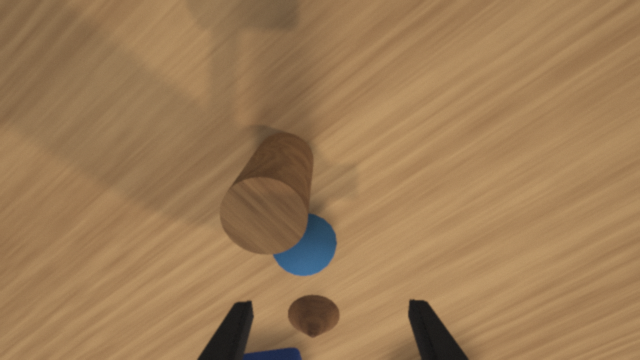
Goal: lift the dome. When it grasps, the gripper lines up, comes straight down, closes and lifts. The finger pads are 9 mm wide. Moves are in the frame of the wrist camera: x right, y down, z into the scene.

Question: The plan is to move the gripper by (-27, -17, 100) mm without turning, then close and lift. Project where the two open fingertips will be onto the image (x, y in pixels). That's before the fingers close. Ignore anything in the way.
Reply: (244, 228) and (331, 227)

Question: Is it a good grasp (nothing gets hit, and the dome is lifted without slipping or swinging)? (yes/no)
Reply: no

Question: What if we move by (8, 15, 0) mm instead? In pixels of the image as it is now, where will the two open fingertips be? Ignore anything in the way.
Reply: (272, 345) and (428, 344)

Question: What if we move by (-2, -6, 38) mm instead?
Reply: (265, 267) and (385, 265)

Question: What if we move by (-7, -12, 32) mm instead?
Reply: (252, 258) and (375, 257)

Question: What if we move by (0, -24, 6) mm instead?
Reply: (256, 245) and (404, 243)
